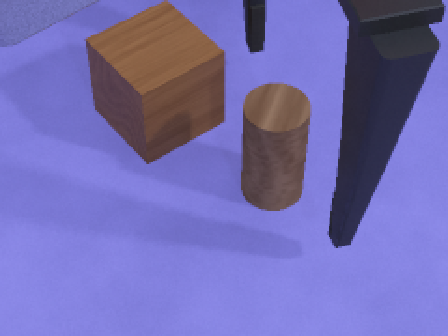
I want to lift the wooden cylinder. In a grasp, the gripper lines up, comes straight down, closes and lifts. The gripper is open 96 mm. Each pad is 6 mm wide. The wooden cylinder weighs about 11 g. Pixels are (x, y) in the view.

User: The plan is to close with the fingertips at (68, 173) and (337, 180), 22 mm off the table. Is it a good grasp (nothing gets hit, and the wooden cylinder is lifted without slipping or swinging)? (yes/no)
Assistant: no
